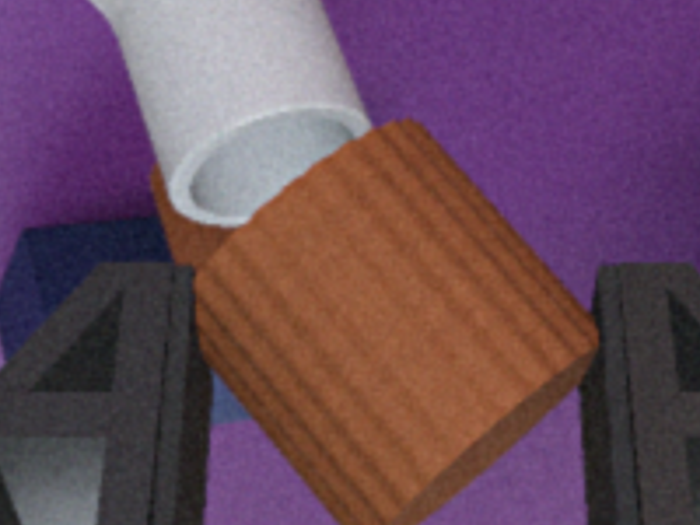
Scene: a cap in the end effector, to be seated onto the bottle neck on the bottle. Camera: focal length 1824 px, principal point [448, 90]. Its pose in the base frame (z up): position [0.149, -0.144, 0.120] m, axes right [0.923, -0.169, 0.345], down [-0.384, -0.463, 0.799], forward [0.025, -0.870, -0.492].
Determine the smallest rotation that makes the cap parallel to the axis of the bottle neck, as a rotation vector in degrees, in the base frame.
[-13, -18, 0]

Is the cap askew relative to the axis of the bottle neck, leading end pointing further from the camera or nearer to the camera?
nearer

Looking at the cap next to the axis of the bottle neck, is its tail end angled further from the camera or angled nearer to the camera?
further

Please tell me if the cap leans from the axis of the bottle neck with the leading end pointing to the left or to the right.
left

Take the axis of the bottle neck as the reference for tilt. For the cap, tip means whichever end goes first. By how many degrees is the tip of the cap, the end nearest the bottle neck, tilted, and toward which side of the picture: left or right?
19° to the left

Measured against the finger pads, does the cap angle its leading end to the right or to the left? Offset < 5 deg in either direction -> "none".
left

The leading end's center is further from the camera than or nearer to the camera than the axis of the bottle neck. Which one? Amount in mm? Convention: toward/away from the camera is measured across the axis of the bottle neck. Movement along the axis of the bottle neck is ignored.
3 mm nearer

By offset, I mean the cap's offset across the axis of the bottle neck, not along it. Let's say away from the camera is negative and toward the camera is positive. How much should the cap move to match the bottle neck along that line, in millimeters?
-3 mm

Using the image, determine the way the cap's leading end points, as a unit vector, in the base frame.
[-0.31, 0.23, -0.92]

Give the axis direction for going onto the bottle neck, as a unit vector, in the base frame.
[0.00, 0.00, -1.00]

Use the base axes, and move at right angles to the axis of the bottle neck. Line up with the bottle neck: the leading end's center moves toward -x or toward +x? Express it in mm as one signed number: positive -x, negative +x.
1

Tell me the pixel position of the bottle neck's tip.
[273, 168]

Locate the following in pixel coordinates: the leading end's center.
[302, 225]

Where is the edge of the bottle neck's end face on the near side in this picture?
[255, 117]

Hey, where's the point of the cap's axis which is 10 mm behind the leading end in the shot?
[402, 343]

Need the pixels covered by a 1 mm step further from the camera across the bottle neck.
7.3

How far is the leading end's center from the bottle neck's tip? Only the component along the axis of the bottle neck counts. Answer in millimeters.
6 mm

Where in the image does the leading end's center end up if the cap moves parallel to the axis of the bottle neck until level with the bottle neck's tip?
[273, 147]

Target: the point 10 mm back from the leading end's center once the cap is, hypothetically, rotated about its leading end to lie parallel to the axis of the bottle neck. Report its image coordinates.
[352, 362]
